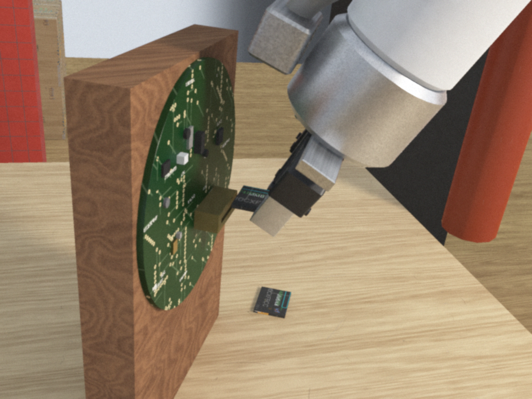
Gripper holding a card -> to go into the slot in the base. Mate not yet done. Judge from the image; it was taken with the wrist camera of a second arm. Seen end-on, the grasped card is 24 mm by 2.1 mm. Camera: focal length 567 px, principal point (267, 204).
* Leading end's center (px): (237, 196)
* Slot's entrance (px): (228, 211)
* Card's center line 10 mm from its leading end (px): (254, 199)
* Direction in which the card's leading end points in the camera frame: [-0.97, -0.19, 0.17]
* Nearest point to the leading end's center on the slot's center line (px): (230, 211)
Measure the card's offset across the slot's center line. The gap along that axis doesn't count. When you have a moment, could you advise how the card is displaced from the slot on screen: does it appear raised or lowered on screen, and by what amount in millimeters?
Raised, 9.3 mm
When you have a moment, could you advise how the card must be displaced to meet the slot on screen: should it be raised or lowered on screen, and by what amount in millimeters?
Lowered, 9.3 mm
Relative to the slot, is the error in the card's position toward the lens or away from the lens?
Away from the lens
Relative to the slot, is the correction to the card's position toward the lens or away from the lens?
Toward the lens
